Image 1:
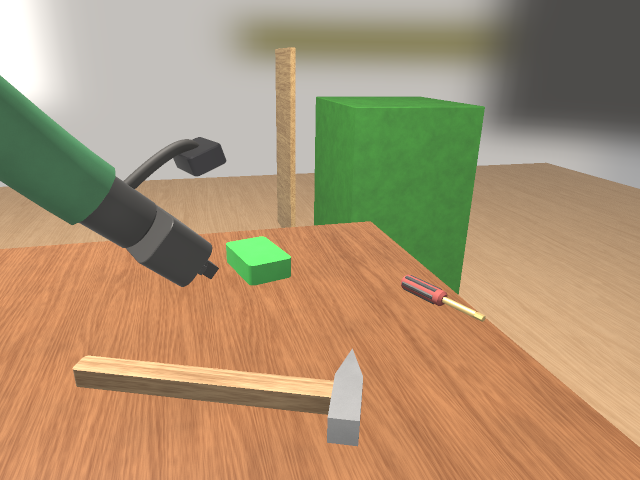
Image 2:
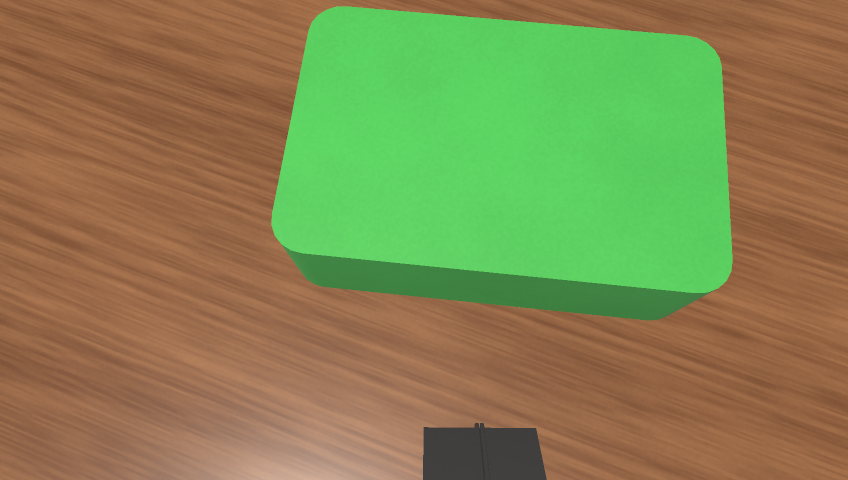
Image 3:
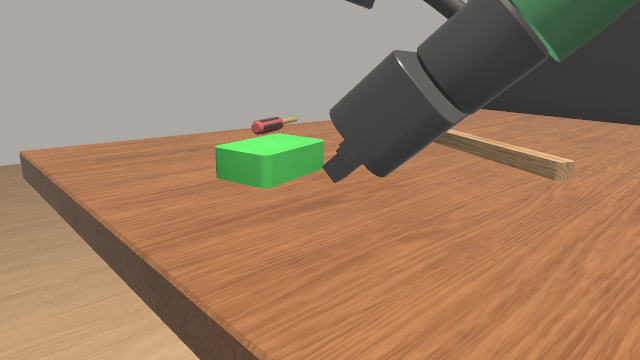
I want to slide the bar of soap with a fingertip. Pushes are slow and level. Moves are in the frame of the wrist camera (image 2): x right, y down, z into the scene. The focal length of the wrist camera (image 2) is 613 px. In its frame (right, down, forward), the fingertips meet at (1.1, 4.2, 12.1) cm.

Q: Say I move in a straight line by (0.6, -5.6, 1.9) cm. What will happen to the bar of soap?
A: It slides along with almost no turn.

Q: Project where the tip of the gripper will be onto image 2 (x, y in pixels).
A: (495, 181)

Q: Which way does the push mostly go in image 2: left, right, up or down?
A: up

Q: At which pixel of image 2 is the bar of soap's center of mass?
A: (498, 165)

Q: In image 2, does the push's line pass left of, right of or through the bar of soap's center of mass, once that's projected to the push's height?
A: Through it

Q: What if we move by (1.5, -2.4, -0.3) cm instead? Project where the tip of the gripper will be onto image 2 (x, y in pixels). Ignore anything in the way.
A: (557, 335)

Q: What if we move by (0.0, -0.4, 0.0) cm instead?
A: (477, 431)
